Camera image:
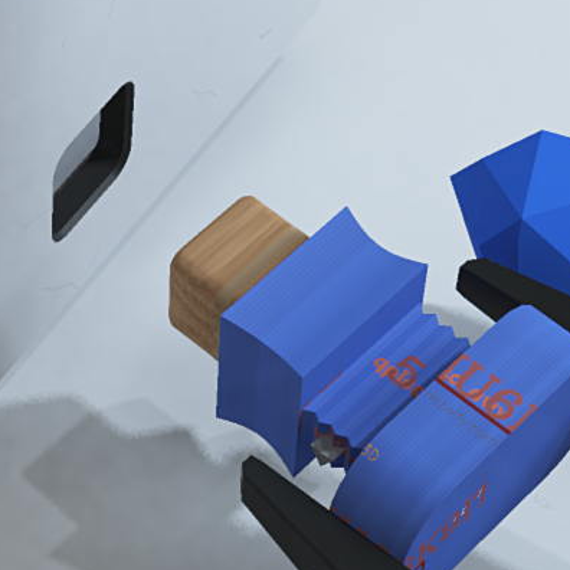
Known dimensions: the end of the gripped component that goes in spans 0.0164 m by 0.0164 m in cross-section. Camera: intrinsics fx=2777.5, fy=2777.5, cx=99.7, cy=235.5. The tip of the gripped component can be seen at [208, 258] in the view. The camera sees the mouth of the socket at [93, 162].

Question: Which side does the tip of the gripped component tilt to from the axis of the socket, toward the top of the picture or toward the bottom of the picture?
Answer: up
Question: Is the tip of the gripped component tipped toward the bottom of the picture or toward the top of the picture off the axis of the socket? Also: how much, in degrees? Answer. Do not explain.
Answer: 7.8° up
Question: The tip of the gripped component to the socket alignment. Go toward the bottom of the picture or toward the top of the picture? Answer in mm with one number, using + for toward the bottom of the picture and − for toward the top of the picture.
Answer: -4.1
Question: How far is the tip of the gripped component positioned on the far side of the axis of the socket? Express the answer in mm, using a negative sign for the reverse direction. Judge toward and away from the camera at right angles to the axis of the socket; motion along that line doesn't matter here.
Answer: -0.2
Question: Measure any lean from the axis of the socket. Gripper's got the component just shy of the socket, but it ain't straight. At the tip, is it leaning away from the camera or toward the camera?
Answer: Away
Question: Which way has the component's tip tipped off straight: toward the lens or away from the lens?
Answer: Away from the lens, by 6.3°.
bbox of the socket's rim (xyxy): [54, 78, 132, 245]
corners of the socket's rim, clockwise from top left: [132, 78], [127, 162], [54, 245], [56, 162]
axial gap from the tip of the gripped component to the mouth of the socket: 21.2 mm
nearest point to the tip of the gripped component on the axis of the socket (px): [223, 232]
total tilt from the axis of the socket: 10.0°
